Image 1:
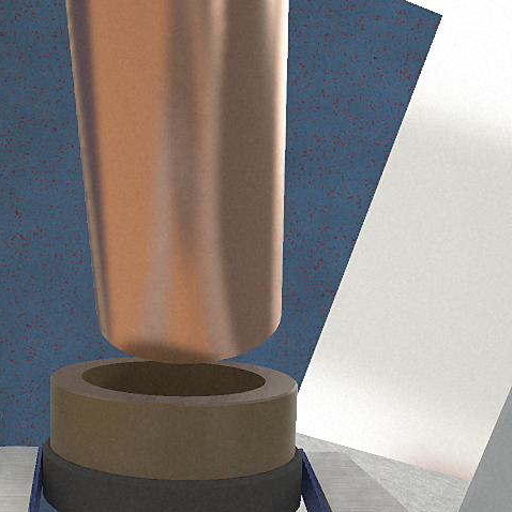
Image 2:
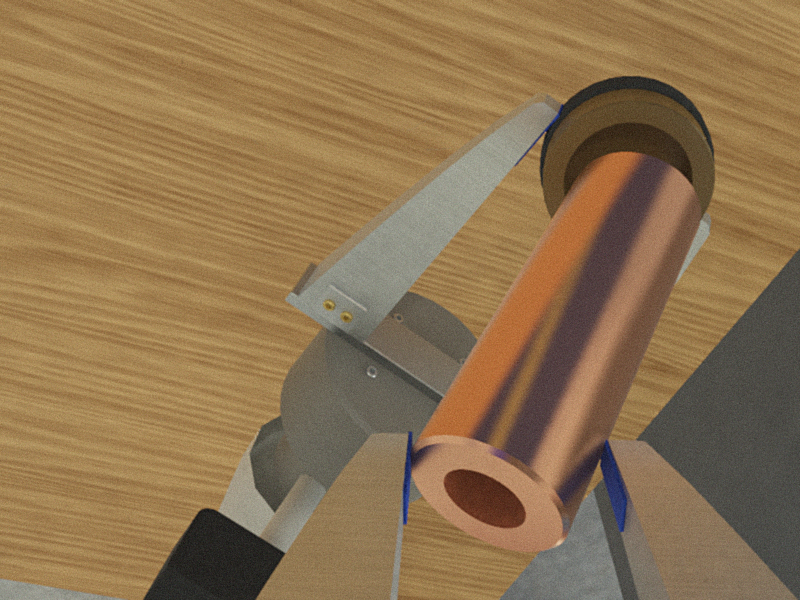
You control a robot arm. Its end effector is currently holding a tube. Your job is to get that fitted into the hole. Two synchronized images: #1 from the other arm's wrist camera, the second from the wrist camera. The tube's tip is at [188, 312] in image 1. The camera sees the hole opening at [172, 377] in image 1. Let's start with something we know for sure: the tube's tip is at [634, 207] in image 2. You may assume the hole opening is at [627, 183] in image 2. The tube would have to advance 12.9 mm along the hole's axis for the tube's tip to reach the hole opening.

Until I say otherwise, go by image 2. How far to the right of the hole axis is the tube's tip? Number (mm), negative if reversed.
1

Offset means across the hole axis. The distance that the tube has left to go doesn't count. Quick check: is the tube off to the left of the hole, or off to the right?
It's off to the right.

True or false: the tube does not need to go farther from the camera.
True

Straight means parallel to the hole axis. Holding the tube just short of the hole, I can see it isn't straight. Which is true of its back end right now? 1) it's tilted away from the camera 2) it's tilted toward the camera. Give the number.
1

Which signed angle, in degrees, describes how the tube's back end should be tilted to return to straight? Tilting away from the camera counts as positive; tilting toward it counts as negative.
-13°
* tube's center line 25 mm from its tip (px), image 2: [605, 263]

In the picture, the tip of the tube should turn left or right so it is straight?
left
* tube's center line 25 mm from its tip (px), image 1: [183, 193]
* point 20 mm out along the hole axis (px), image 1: [175, 275]
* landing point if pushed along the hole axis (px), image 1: [186, 377]
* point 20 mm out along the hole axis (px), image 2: [630, 209]
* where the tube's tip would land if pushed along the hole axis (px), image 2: [632, 190]
